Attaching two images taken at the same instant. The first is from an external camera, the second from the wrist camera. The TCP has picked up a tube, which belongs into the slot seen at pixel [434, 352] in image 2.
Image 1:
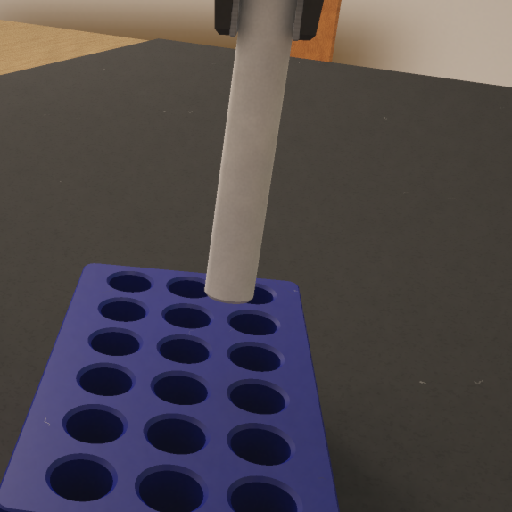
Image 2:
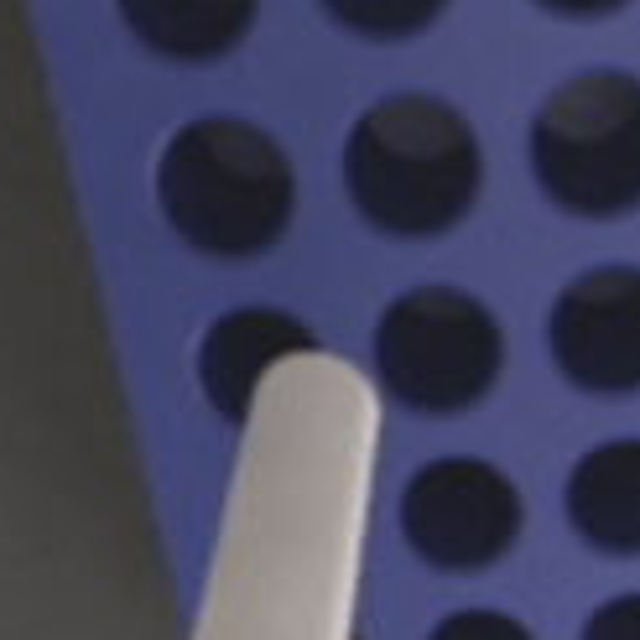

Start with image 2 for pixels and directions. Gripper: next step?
Swing the tube's tail end 8° to the near side, pivoting on its leading end. Shift the tube 14 mm right and 5 mm to the far side. Then slide it straight in.
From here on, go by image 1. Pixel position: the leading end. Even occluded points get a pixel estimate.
[228, 296]
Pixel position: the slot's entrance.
[181, 387]
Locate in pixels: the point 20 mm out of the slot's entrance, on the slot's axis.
[185, 335]
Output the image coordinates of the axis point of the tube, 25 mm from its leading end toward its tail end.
[239, 215]
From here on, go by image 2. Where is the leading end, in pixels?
[316, 405]
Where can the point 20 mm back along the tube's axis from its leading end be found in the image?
[299, 494]
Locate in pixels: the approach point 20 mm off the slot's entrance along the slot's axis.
[429, 404]
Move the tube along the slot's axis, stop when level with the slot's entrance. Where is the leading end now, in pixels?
[343, 298]
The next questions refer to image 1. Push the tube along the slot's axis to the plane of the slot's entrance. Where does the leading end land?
[215, 406]
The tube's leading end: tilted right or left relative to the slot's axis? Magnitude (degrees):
1° left
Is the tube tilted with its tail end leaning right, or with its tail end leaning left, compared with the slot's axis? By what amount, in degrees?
1° right
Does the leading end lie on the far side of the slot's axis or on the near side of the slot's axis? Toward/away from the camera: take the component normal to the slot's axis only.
near side
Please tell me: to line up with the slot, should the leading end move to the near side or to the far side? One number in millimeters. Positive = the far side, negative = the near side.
9
